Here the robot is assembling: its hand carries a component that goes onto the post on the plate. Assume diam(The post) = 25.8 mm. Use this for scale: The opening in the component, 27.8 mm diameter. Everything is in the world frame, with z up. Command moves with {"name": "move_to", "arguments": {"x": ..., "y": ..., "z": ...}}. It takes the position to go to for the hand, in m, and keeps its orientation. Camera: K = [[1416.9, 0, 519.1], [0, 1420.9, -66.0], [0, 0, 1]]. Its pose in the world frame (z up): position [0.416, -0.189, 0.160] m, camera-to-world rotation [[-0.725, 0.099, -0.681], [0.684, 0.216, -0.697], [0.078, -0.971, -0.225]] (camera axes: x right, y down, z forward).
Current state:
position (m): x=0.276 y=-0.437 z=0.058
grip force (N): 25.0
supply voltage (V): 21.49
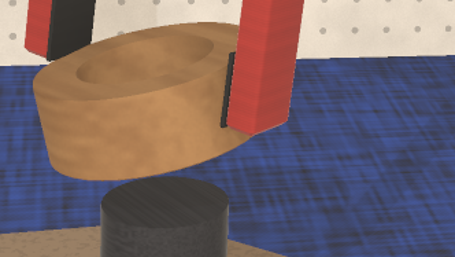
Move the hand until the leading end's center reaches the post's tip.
{"name": "move_to", "arguments": {"x": 0.277, "y": -0.434, "z": 0.045}}
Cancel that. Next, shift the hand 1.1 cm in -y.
{"name": "move_to", "arguments": {"x": 0.276, "y": -0.448, "z": 0.058}}
